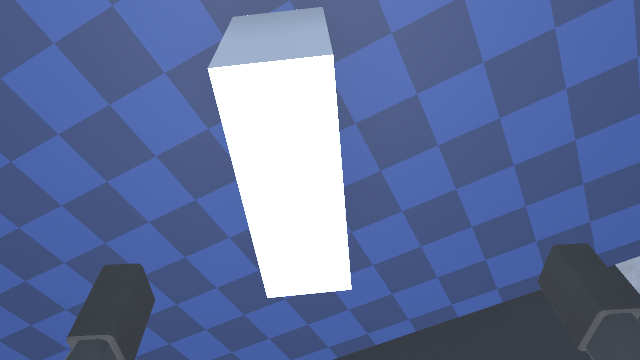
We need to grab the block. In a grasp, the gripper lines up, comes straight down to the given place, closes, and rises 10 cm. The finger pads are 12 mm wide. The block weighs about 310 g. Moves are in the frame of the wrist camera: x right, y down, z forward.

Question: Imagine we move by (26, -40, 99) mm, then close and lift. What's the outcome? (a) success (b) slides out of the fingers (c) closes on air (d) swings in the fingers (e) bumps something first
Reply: e

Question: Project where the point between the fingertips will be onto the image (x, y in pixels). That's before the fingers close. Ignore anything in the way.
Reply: (386, 149)
